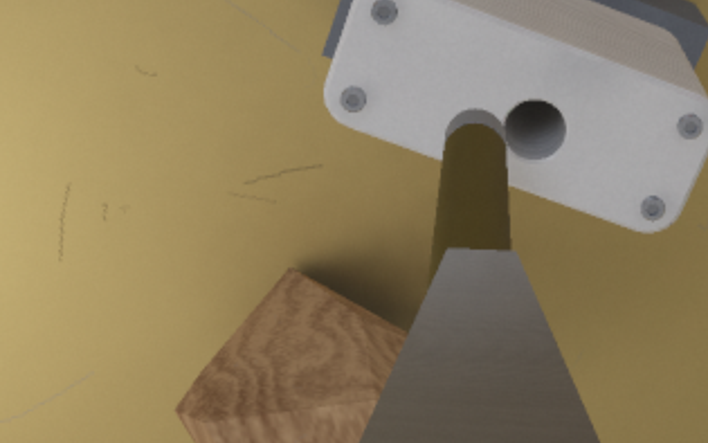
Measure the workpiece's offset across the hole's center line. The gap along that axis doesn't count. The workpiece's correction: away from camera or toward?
Away from the camera.

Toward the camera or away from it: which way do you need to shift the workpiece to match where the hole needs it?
Away

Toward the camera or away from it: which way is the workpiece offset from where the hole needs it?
Toward

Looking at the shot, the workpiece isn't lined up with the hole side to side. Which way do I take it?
Right

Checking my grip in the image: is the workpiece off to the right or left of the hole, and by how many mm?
Left, 10 mm

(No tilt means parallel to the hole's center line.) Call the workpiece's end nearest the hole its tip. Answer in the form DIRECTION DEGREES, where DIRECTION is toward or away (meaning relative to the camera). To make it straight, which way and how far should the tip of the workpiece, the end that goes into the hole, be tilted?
toward 3

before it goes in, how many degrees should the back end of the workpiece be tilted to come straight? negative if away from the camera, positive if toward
-3°

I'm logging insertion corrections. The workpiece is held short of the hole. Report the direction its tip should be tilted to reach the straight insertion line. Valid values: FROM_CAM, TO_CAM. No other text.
TO_CAM
